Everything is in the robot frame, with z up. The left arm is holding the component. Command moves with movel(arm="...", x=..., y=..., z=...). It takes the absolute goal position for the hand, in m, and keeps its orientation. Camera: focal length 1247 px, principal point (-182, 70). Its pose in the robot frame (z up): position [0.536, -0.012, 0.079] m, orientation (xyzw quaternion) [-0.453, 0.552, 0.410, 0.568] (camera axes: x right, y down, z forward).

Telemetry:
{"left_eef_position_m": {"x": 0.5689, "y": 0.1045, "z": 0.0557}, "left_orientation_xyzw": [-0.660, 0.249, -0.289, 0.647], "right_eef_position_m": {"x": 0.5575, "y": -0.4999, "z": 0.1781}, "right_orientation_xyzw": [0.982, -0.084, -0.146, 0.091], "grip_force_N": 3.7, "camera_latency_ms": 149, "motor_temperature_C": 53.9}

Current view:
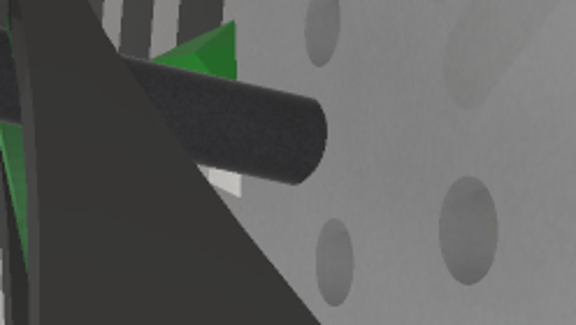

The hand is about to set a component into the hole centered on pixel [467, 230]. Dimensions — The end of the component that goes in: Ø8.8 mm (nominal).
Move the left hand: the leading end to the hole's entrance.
movel(arm="left", x=0.5595, y=0.0940, z=0.0461)
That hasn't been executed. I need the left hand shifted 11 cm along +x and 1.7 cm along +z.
movel(arm="left", x=0.6789, y=0.1045, z=0.0727)
